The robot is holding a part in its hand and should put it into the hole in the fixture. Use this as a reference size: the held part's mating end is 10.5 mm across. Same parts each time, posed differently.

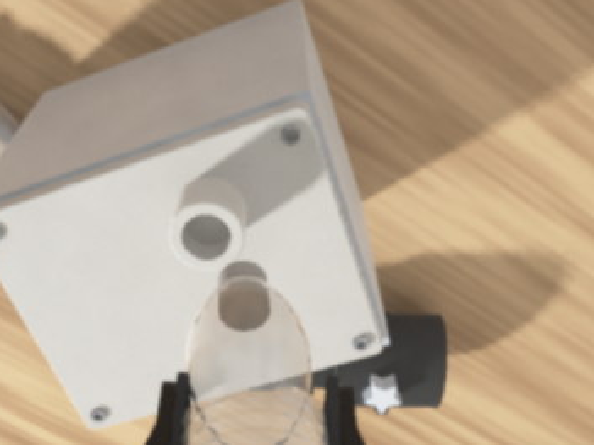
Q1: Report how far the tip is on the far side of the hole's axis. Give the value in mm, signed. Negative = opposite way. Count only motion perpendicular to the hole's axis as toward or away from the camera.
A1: -2.2

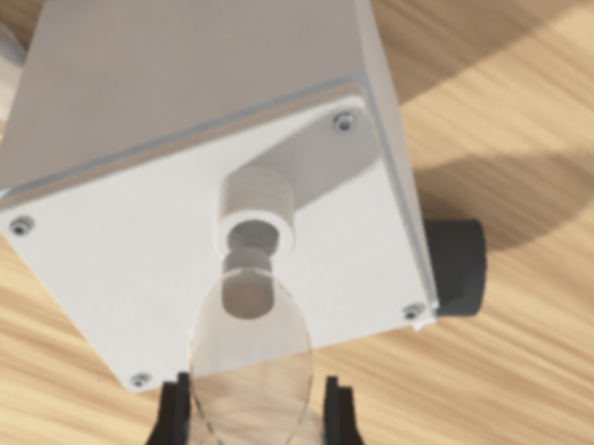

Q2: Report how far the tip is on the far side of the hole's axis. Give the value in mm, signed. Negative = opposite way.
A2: -1.9

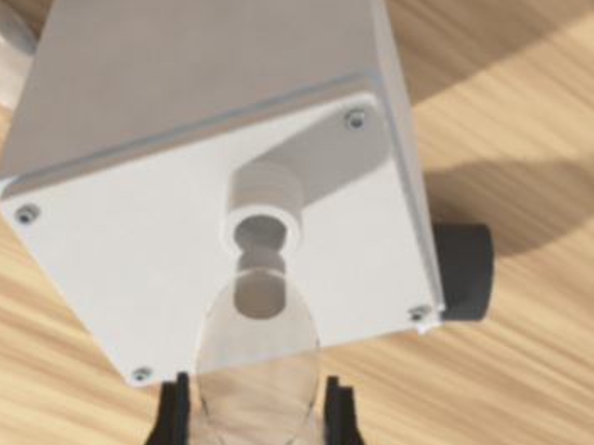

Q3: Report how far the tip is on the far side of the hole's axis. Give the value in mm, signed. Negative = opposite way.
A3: 0.0

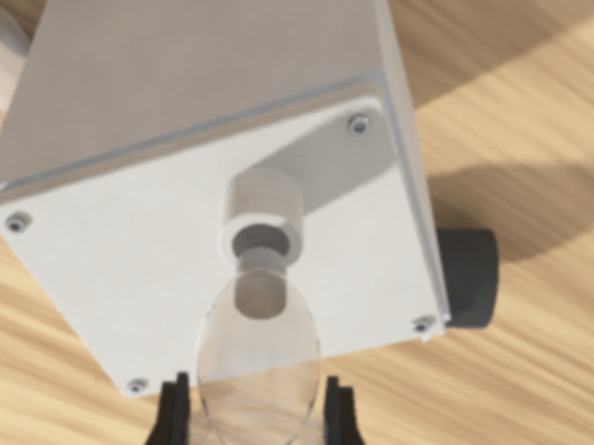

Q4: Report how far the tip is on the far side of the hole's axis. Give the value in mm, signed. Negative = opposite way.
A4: +3.5

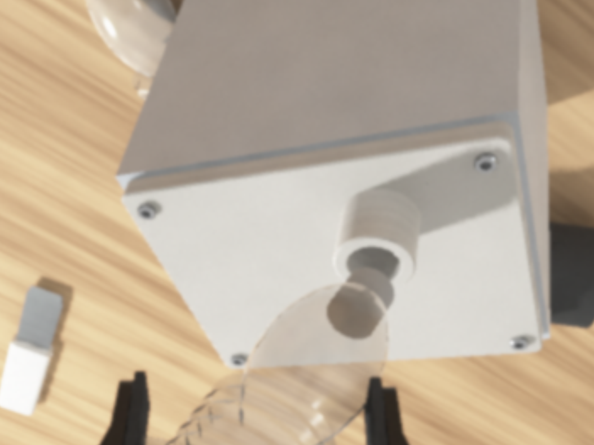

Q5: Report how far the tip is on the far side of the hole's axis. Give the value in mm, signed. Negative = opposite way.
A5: -4.0

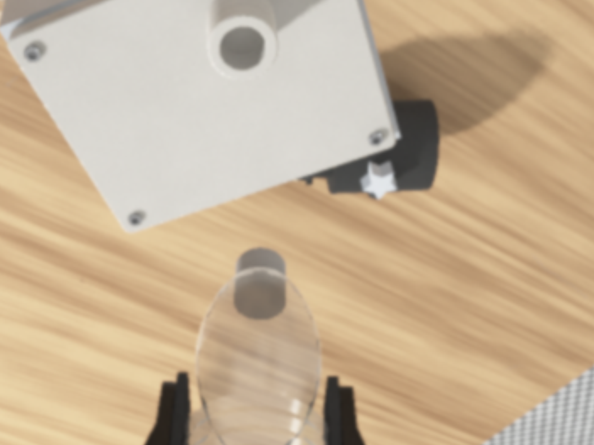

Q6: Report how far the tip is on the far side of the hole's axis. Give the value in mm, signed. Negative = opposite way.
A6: +9.6

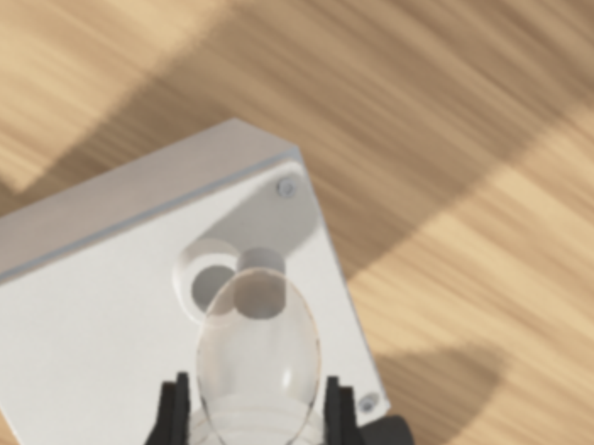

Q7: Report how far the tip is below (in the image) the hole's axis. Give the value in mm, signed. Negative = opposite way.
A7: -8.8

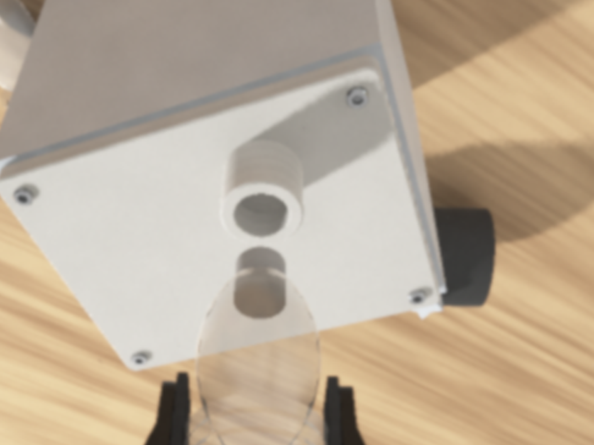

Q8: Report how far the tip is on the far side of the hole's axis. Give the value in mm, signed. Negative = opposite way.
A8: +3.4
